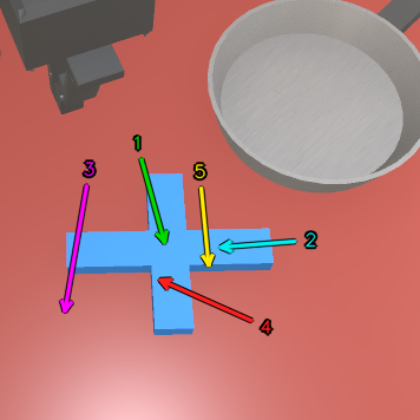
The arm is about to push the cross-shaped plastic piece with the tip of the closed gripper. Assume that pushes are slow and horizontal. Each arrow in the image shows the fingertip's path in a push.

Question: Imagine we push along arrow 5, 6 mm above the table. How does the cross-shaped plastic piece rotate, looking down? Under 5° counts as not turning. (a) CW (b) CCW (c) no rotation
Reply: a
